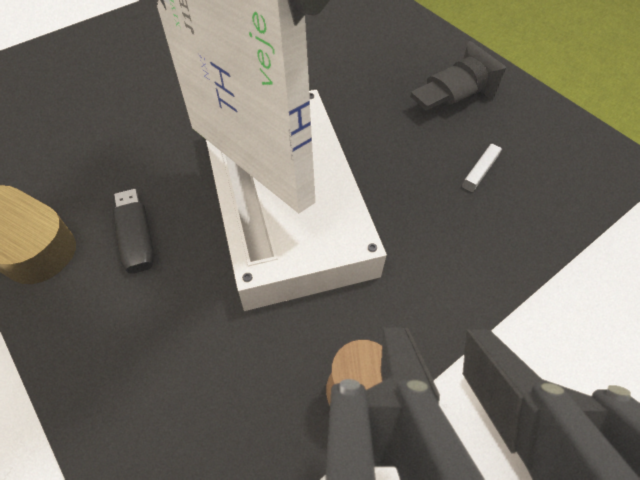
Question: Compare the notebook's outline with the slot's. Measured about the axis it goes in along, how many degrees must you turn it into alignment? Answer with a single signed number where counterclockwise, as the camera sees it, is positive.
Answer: -26.2 degrees
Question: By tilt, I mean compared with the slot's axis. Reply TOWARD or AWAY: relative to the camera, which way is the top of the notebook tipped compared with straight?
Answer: AWAY
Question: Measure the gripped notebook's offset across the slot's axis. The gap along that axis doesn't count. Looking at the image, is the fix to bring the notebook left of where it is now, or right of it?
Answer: The fix is to bring it left.
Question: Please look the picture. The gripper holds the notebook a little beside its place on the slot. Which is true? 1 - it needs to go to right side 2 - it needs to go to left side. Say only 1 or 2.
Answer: 2
